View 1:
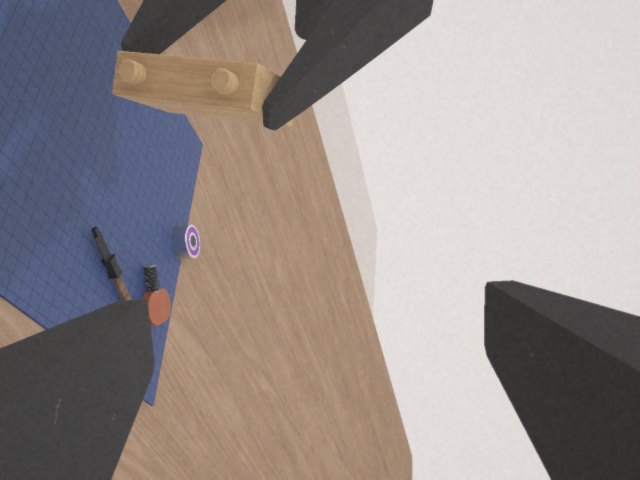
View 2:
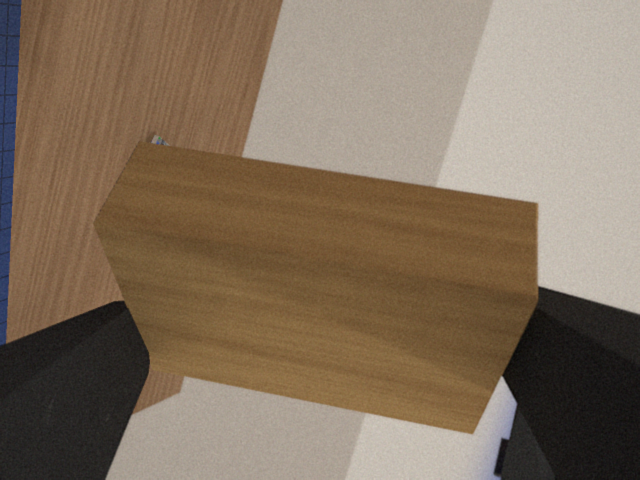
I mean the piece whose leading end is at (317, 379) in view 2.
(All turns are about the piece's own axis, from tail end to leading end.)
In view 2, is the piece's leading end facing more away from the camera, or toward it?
away

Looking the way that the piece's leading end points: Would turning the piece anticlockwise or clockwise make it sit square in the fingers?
anticlockwise

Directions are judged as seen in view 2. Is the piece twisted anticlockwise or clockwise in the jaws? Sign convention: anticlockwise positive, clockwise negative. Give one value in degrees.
-15

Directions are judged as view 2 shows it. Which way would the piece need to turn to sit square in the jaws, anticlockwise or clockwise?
anticlockwise
